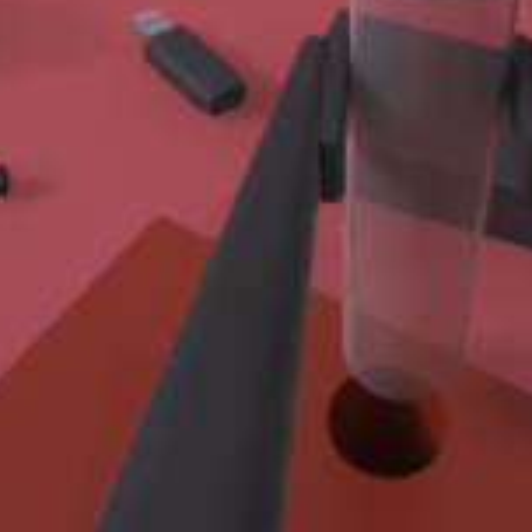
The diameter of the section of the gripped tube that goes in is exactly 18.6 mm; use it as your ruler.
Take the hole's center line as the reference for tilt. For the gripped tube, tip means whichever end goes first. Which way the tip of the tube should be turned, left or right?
It should be turned to the left.
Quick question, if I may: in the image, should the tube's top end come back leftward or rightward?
It should come back 3° rightward.
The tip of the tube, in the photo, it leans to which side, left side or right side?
right
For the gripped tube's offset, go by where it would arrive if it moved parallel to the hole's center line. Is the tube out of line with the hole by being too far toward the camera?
No
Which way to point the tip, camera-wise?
Toward the camera.
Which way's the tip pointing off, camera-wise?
Away from the camera.
